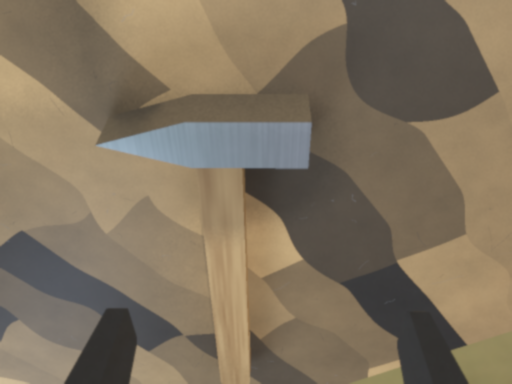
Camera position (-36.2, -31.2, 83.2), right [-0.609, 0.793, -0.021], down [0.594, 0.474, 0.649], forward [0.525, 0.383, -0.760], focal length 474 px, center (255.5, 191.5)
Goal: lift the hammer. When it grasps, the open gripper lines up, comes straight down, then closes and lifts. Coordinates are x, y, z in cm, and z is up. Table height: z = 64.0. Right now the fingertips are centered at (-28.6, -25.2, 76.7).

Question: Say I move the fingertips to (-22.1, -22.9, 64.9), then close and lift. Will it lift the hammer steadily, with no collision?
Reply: Yes

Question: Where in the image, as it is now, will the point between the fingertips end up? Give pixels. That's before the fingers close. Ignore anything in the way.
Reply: (223, 201)

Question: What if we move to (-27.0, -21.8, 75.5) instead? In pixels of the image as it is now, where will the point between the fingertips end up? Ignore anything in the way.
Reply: (320, 357)
